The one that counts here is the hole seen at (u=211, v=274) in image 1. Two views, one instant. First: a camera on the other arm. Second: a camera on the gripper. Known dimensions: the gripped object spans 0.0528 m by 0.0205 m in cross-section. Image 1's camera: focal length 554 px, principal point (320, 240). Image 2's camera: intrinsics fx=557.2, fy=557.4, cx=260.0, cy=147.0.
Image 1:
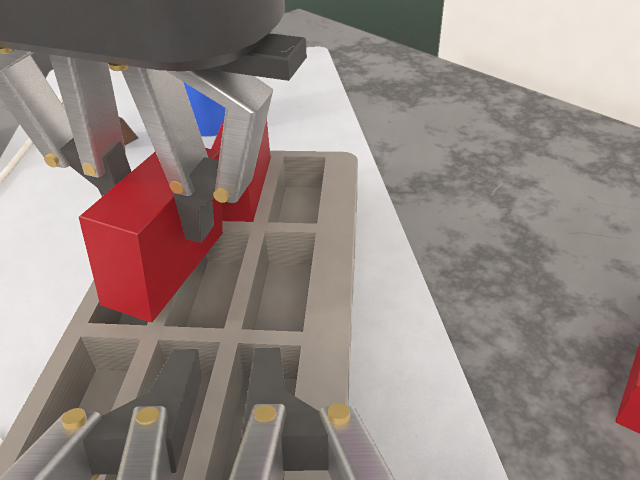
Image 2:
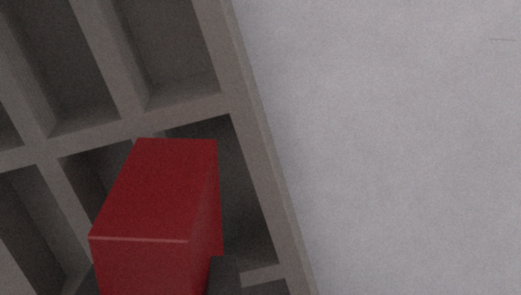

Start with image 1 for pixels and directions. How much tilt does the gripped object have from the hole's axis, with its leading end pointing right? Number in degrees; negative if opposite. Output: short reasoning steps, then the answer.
Leading end at (166, 266)
30 mm back along its center line: (158, 203)
If it were straight, that would be at (148, 202)
The difference has a component of 9.4 px right
At about 3.0 px/mm, that's 9.4 / 3.0 = 3.1 mm
Its back end leans asin(3.1 / 30) = 6° that way, so its leading end points left
Answer: -6

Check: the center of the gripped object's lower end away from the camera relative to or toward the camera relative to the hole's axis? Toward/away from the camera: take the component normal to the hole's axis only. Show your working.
Image 1: leading end at (166, 266), hole at (211, 274)
Image 2: leading end at (185, 218), hole at (131, 225)
Let g be the gap along the axis, d the offset away from image 1's camera, and s the offset to the right in image 1
s ≈ -15.4 mm
In image 1 it looks 6.2 mm out along the axis: 0.75 g + 0.67 d + 0.03 s = 6.2
In image 2 it looks 14.0 mm across the axis (right is positive): 0.84 d - 0.54 s = 14.0
Solving: g = 2.8 mm, d = 6.8 mm
Answer: Away

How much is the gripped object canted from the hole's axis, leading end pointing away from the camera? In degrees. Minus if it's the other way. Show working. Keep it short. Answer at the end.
If it were straight, the gripped object would be seen about 50° from end-on
It's seen about 48° from end-on
Its back end leans 50 - 48 = 2° toward the camera, so its leading end points away from the camera
Answer: 2

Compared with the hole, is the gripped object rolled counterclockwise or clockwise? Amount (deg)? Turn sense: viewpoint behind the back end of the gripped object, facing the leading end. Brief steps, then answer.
Across its leading end, its midline runs from (142, 259) to (190, 274)
Matched to the hole, that would run from (139, 263) to (193, 269)
So it's rolled about 15° clockwise
Answer: Clockwise, 15°
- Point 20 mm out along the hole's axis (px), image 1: (202, 233)
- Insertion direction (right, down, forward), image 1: [0.03, 0.77, 0.64]
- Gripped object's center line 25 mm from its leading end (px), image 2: (166, 282)
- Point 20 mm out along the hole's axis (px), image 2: (118, 273)
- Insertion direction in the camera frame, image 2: [-0.03, -0.50, 0.87]
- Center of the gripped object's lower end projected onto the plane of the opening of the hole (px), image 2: (186, 212)
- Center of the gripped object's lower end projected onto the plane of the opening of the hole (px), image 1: (168, 272)

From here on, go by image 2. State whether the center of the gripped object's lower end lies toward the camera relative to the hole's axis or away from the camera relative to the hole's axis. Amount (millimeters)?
Toward, 8.3 mm

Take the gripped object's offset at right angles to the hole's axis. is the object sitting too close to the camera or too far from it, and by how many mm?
too close to the camera, 8.3 mm

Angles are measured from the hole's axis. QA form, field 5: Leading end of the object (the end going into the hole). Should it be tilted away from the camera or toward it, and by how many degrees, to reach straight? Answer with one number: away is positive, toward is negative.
3°

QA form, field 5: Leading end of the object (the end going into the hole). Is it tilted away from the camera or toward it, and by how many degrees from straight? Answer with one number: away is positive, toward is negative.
-3°
